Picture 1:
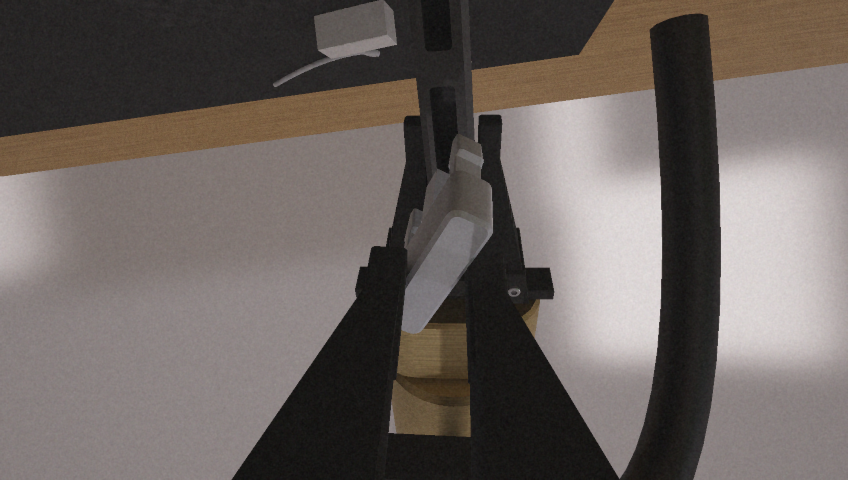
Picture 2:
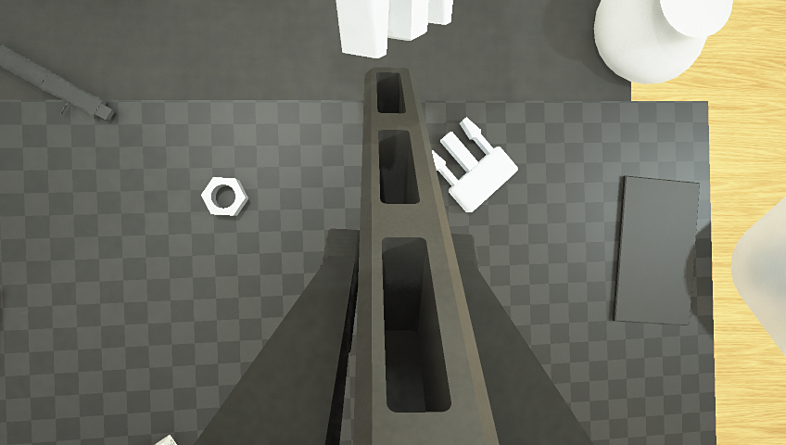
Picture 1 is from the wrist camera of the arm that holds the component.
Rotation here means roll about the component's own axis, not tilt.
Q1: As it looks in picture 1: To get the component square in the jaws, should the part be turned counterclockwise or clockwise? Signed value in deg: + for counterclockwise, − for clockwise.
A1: 23
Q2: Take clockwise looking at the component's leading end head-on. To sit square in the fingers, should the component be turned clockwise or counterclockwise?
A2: clockwise
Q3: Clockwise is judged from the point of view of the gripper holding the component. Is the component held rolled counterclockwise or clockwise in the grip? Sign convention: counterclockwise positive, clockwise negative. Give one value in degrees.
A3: -23
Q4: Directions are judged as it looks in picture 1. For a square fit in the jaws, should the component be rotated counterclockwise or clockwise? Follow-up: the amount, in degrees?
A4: counterclockwise, 23 degrees
